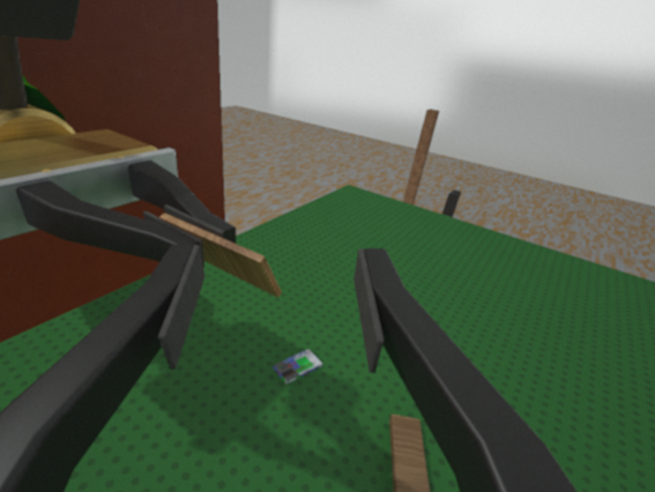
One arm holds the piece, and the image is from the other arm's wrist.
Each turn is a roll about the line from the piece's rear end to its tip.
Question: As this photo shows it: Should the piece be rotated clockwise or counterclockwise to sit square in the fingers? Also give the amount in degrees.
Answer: Clockwise, 27 degrees

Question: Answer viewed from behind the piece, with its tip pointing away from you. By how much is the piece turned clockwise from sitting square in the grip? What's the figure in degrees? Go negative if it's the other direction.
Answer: 27

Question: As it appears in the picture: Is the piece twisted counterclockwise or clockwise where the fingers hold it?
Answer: Counterclockwise
